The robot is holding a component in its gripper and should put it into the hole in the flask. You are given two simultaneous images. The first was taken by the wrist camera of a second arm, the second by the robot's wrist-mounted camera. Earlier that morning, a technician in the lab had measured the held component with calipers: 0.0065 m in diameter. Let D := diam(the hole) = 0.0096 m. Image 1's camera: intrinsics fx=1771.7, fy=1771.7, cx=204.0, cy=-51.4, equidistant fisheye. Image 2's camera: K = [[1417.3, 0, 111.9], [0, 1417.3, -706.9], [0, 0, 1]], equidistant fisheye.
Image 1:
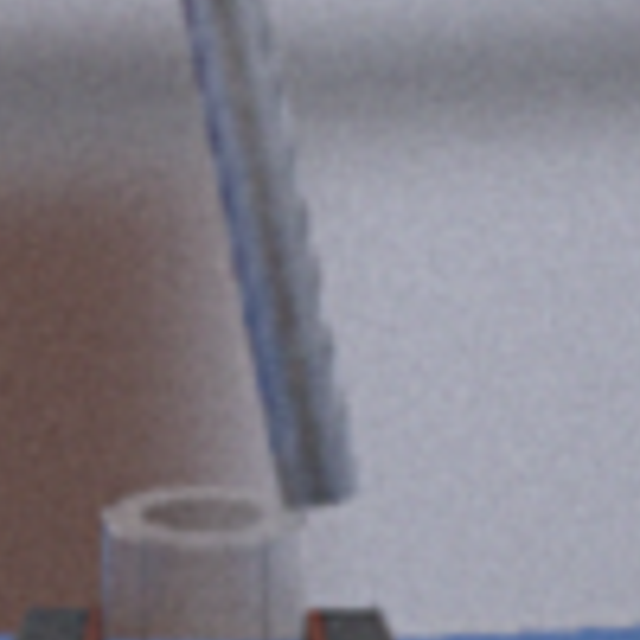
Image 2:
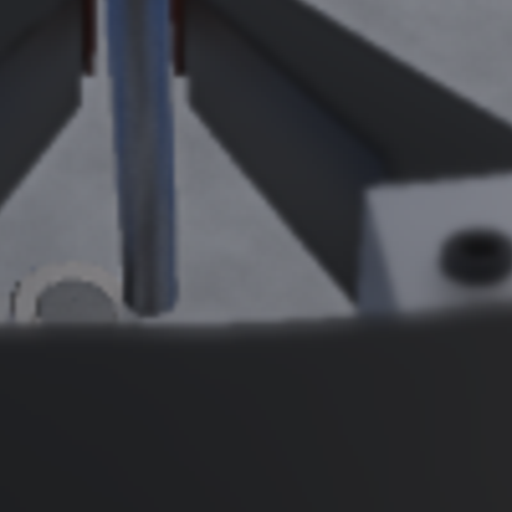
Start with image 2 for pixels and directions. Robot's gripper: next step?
Tilt the component's rear end 12.1° right, pivoting on its tip. Shift the component 8.0 mm left and 4.5 mm to the near side. Then slide it straight in.
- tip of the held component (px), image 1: (322,498)
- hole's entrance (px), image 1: (204,513)
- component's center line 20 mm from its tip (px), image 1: (272,247)
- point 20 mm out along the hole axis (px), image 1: (204,257)
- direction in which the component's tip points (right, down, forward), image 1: [0.19, 0.97, -0.11]
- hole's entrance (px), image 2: (76,310)
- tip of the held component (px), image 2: (151,296)
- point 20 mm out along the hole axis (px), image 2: (103,217)
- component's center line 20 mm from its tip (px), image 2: (146,196)
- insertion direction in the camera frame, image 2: [-0.16, 0.95, 0.27]
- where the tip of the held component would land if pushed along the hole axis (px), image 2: (149,300)
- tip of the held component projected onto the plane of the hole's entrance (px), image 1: (322,508)
